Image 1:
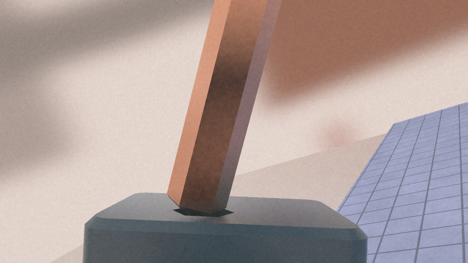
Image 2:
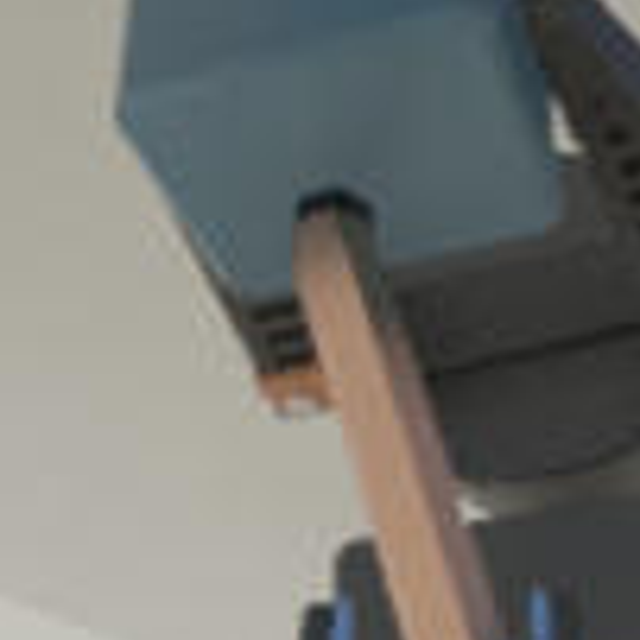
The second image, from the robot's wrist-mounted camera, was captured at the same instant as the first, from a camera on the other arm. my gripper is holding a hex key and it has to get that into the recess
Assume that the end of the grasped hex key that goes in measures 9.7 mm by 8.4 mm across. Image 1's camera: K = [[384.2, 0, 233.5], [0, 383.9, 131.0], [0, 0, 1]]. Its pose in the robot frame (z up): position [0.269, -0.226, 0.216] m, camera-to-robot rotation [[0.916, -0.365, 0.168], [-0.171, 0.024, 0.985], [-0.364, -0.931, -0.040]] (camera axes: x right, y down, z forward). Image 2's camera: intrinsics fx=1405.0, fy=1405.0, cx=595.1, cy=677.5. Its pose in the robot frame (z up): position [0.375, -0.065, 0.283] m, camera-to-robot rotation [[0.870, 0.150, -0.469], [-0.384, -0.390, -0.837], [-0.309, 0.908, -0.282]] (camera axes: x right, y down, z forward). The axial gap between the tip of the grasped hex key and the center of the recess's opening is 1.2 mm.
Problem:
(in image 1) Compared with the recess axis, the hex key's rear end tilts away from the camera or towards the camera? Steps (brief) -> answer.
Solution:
If it were straight, the hex key would be seen about 81° from end-on
It's seen about 71° from end-on
Its rear end leans 81 - 71 = 10° towards the camera, so its leading end points away from the camera
Answer: towards
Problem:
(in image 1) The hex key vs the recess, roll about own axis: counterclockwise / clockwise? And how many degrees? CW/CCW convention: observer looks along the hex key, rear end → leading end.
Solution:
3° counterclockwise
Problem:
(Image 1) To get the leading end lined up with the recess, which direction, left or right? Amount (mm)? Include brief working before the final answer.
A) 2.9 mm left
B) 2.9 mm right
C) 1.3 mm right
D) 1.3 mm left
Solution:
Leading end at (195, 204), recess at (203, 211)
Gap along the axis ≈ 1.2 mm
Pushed straight in, it lands at (195, 211)
Its miss has a component of 8.2 px left
Scale that way ≈ 6.27 px/mm
Offset = 8.2 / 6.27 = 1.3 mm
Answer: C
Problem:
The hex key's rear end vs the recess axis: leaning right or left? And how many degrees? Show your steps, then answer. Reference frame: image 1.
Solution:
Leading end at (195, 204)
30 mm back along its center line: (244, 16)
If it were straight, that would be at (204, 18)
The difference has a component of 38.2 px right
At about 6.43 px/mm, that's 38.2 / 6.43 = 5.9 mm
Its rear end leans asin(5.9 / 30) = 11° that way, so its leading end points left
Answer: 11° right
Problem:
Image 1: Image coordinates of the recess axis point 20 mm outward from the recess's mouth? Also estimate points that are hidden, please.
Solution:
(209, 87)
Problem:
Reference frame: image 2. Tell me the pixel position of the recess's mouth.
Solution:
(334, 219)
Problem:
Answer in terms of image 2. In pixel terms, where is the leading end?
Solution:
(326, 235)
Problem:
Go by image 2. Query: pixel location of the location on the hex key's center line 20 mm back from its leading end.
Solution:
(373, 383)
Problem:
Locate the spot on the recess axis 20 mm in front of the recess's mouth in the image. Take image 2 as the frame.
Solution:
(333, 363)
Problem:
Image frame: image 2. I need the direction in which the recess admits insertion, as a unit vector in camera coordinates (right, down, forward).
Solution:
[-0.08, -0.89, 0.45]
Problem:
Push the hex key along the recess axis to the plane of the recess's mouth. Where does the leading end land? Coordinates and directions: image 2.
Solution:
(327, 227)
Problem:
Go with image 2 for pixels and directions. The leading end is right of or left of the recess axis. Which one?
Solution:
left
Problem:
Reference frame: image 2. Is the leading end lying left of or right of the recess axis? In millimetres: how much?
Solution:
0.8 mm left
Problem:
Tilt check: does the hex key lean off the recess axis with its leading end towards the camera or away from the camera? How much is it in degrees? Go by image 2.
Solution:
3° towards
